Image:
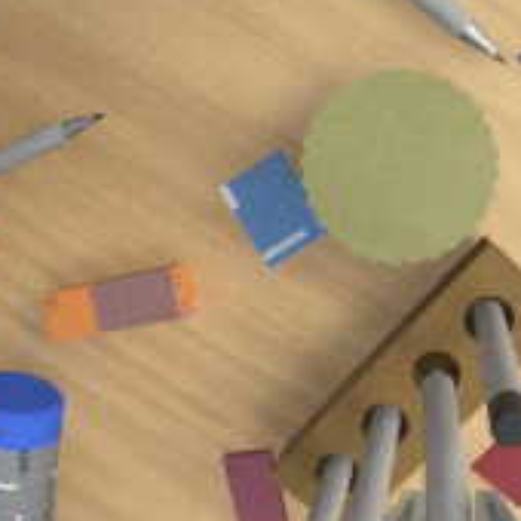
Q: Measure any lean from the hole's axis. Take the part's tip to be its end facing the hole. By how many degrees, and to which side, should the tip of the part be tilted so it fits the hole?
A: 3° to the right
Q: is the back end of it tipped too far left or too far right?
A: right
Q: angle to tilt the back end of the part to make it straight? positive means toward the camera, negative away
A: +2°
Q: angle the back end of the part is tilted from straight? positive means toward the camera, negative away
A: -2°
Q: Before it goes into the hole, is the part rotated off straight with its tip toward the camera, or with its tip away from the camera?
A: It's rotated with its tip toward the camera.
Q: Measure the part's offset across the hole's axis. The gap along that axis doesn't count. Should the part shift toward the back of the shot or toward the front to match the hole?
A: Toward the back
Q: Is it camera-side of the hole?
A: Yes.
